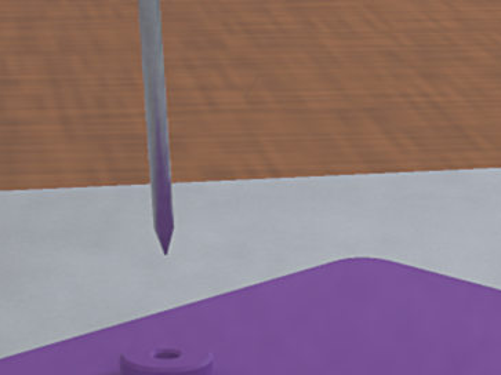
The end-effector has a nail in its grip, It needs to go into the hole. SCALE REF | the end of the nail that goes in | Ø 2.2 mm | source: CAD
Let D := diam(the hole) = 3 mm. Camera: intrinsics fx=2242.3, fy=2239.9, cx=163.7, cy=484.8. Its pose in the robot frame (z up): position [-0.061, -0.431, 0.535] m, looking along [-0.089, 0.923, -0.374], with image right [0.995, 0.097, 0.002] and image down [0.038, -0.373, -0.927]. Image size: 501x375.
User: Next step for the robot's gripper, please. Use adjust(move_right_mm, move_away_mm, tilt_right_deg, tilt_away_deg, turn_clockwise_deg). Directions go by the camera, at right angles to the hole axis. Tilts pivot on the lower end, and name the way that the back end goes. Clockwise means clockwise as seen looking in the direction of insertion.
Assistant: adjust(0.1, 0.0, 3, 14, 0)
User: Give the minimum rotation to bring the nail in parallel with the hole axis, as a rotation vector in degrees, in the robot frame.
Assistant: [-14, 2, 0]
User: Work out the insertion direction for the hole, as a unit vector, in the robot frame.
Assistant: [0.00, 0.00, -1.00]
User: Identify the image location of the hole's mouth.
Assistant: (166, 353)
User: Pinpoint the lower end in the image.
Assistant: (165, 254)
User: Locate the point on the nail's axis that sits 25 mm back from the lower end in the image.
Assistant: (151, 39)
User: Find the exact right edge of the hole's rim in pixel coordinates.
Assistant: (179, 353)
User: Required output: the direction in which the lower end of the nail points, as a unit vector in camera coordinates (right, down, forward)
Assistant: [0.06, 0.81, 0.59]
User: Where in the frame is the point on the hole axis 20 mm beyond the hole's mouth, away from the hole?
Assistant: (166, 174)
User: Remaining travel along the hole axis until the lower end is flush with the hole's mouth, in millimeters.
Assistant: 11.3 mm
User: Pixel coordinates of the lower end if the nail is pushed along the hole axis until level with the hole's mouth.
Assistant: (165, 353)
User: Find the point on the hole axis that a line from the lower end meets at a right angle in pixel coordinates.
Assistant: (166, 254)
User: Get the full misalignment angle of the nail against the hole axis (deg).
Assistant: 15°
